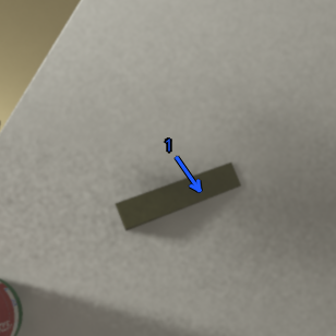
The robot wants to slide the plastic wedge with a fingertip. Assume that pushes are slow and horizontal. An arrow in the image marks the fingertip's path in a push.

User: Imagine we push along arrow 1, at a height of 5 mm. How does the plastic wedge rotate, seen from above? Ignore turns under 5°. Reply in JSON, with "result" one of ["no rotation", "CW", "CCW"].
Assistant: {"result": "CW"}
